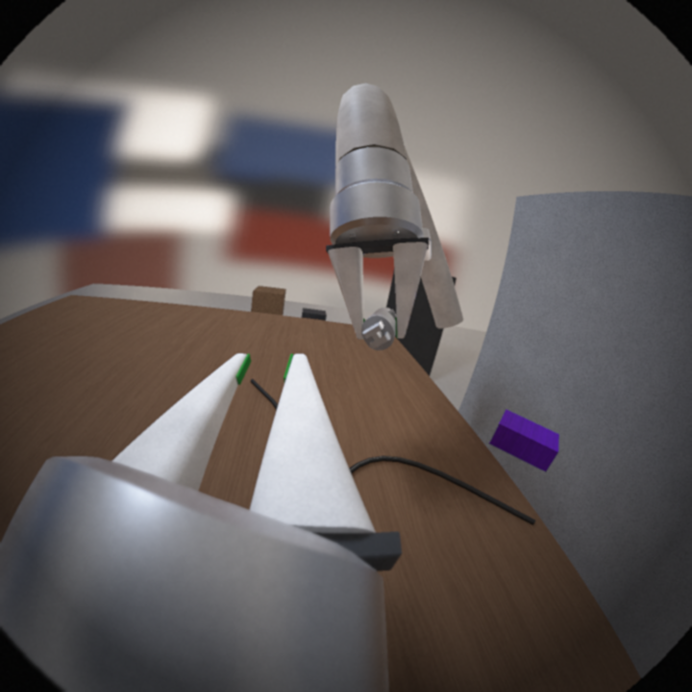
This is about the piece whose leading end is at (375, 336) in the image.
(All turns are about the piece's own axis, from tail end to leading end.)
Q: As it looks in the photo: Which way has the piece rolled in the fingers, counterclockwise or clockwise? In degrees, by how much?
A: 28 deg counterclockwise
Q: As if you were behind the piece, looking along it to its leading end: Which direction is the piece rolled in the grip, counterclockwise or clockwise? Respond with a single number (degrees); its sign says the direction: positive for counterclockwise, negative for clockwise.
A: -28
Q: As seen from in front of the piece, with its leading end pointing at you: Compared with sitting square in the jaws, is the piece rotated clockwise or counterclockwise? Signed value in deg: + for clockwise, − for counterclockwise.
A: -28
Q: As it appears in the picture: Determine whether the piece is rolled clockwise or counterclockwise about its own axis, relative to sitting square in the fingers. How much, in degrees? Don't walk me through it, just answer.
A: 28 deg counterclockwise
